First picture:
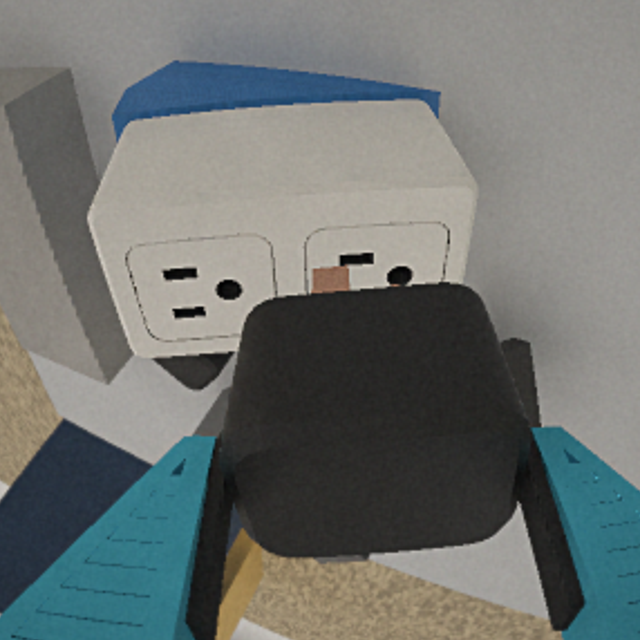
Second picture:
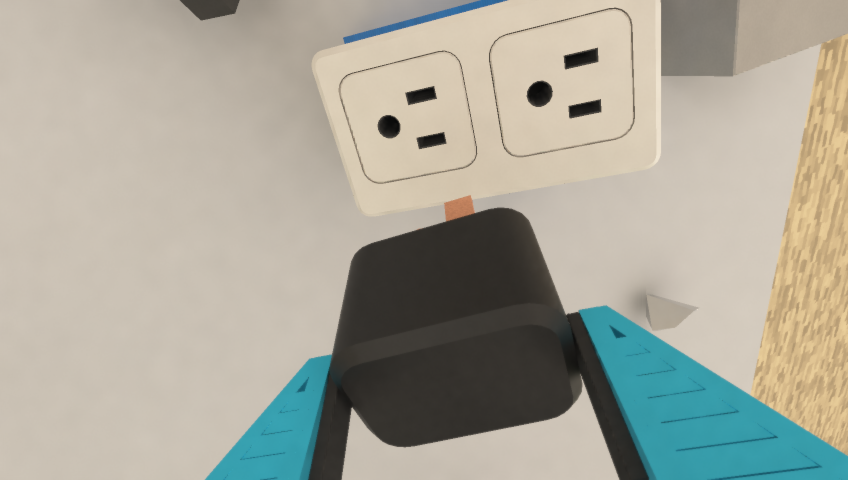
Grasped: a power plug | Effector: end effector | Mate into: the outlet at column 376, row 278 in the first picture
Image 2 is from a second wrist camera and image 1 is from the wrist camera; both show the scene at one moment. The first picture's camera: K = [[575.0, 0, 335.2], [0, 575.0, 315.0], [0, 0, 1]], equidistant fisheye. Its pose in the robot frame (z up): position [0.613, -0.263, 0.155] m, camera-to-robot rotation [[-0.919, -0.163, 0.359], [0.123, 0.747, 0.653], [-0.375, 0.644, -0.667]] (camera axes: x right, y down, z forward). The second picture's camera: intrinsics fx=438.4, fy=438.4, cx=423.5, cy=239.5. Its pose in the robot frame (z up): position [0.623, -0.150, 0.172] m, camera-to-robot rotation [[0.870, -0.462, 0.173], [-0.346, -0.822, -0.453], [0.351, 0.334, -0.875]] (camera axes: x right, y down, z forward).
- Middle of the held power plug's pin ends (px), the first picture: [362, 296]
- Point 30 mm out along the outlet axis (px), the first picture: [399, 370]
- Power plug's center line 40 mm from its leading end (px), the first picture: [376, 467]
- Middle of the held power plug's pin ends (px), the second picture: [445, 228]
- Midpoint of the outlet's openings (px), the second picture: [408, 122]
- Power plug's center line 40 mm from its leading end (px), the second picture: [457, 362]
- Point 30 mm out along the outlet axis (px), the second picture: [387, 153]
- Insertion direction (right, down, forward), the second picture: [0.12, -0.46, 0.88]
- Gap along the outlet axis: 29.2 mm
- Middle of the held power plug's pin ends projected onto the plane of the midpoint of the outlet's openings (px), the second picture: [453, 185]
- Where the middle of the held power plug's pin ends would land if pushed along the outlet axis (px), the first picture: [342, 209]

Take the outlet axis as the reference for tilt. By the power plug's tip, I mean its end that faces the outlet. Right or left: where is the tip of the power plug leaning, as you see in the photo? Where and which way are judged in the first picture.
right

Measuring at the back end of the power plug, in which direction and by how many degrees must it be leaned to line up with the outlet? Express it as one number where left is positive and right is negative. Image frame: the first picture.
-4°

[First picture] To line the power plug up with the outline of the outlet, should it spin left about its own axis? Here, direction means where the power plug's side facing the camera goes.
No

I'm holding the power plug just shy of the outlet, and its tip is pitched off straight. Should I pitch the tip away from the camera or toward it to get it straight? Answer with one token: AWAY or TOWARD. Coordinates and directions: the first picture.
TOWARD

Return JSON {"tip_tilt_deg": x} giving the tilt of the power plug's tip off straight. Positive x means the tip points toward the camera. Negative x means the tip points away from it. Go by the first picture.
{"tip_tilt_deg": -10}

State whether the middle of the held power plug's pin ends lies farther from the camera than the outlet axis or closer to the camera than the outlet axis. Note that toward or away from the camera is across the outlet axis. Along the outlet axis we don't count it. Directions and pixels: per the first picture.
Closer

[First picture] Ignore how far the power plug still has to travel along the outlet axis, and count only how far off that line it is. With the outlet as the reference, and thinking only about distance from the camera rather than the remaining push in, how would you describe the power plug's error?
Closer to the camera than the target
